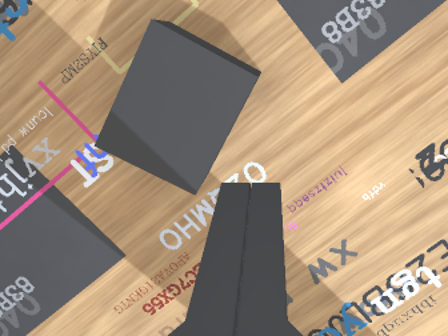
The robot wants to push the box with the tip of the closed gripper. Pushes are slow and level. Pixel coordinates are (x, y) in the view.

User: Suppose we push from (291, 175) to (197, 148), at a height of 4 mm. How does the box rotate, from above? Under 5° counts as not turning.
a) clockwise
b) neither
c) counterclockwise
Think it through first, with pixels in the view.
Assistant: In the view, it goes mostly left.
The center of mass is at (182, 106). Projected to the push's height, it's at (187, 103).
The push's line passes below the center of mass.
Pushing left, below the center of mass, turns it clockwise.
Answer: a
